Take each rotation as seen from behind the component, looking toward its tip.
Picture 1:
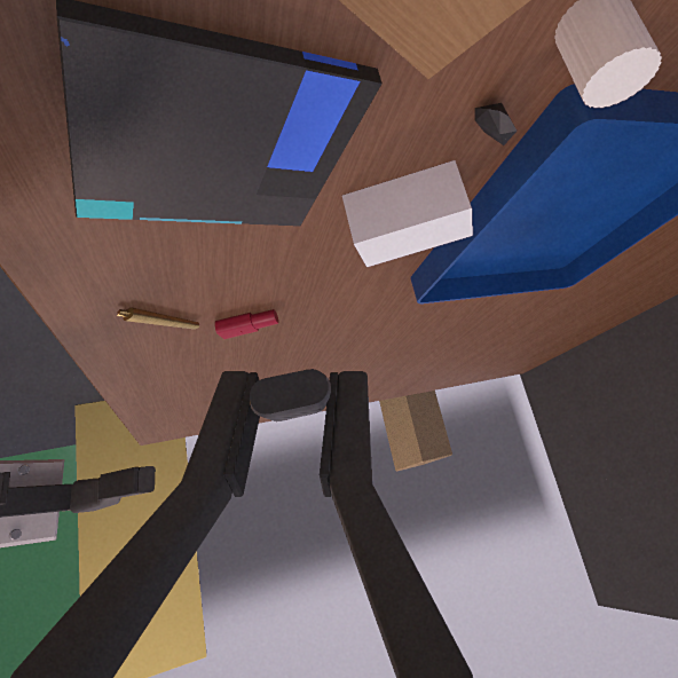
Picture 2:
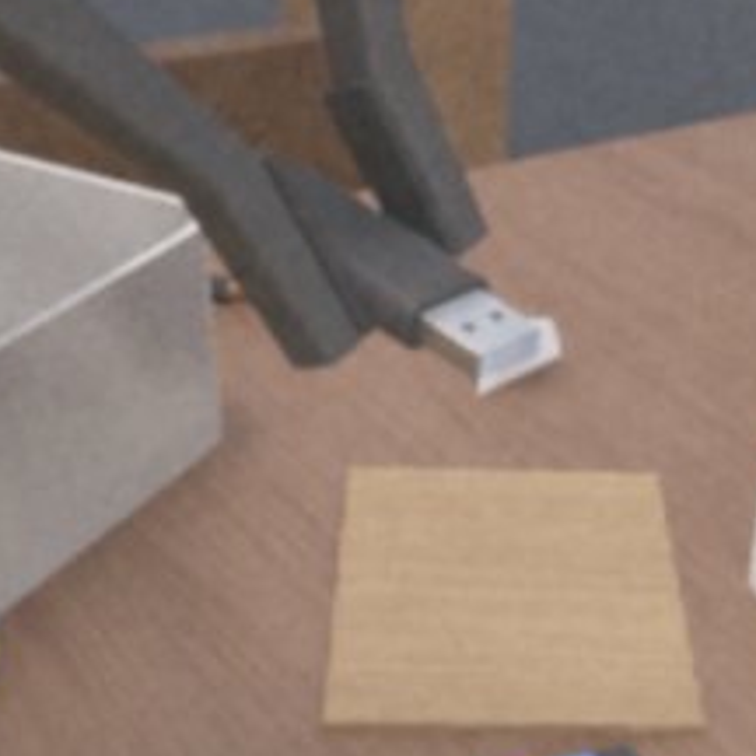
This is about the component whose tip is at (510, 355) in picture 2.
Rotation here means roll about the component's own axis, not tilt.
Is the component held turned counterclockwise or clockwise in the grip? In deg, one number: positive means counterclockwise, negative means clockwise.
+13
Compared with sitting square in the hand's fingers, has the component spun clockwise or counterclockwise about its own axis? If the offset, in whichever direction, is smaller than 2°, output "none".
Counterclockwise
